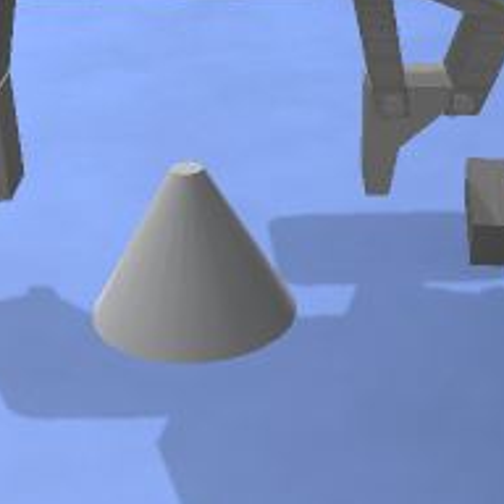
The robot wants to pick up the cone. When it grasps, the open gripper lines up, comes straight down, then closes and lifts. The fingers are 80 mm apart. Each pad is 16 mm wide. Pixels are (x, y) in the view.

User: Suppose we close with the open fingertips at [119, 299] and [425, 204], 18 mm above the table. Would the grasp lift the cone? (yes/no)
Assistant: no
